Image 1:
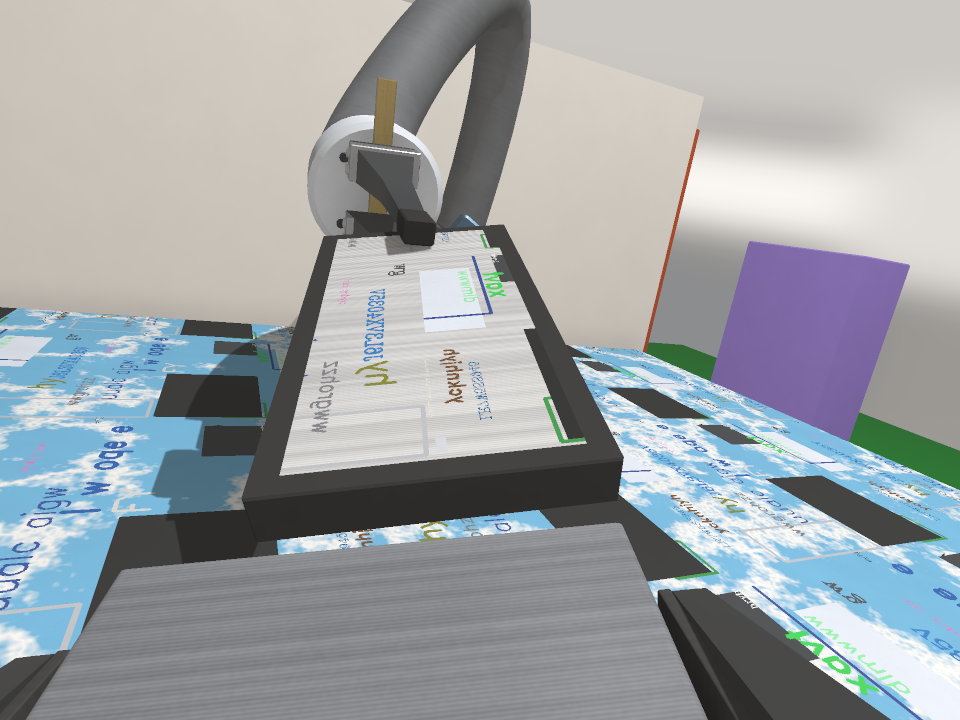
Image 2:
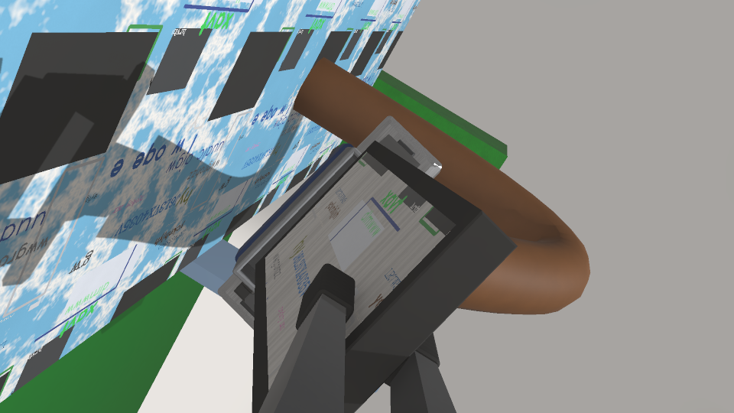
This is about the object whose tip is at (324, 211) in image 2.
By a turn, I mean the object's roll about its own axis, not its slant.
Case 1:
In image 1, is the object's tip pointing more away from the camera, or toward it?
toward
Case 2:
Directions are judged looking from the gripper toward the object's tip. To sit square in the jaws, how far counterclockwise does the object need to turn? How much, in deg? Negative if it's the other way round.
11
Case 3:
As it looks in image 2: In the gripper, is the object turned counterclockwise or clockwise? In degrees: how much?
11 deg clockwise
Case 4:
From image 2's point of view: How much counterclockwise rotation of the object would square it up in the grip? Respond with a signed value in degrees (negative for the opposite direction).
11
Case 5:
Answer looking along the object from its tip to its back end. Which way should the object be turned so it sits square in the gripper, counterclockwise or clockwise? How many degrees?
11 deg clockwise
